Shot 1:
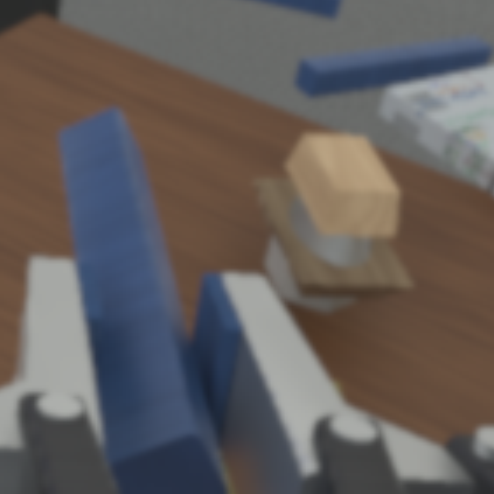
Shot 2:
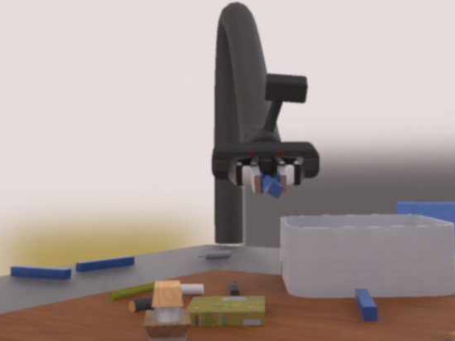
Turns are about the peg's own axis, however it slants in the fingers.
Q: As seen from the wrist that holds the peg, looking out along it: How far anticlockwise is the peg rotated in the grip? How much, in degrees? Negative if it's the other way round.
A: 32

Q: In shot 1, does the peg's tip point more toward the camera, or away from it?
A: Away

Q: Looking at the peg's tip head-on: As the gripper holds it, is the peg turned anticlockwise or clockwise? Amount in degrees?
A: 32 deg clockwise

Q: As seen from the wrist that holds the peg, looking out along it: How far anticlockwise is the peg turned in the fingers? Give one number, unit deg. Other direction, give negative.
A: 32

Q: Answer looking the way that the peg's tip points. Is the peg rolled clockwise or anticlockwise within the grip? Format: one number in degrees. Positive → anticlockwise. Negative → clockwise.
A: 32
